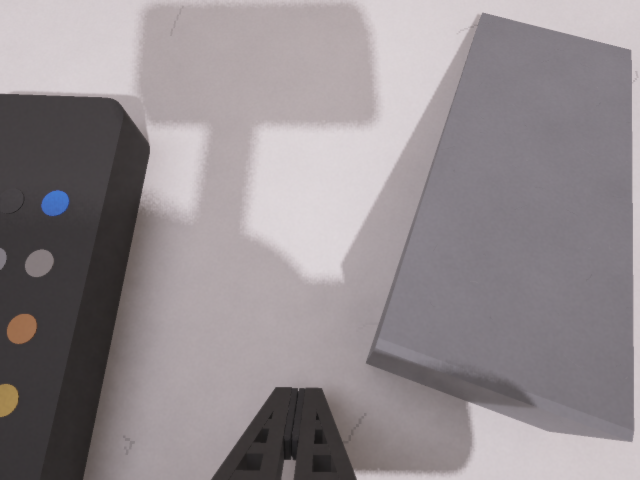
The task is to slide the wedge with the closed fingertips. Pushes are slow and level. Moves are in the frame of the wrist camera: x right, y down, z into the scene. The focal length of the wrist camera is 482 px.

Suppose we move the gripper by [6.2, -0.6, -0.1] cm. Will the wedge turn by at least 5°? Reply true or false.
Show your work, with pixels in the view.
The push goes from [298, 397] to [552, 374].
In the view, it goes mostly right.
The center of mass is at [509, 231]. Projected to the push's height, it's at [501, 239].
The push's line passes below the center of mass.
Pushing right, below the center of mass, turns it counterclockwise.
Answer: true
